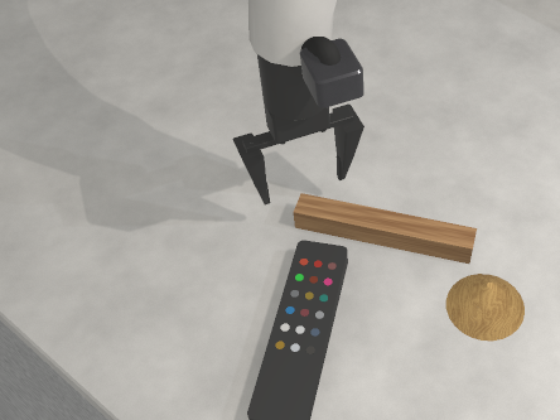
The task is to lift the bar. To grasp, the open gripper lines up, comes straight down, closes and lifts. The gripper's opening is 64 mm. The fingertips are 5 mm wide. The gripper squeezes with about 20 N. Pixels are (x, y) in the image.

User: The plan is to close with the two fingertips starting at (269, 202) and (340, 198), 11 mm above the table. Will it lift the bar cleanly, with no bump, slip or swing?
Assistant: No.
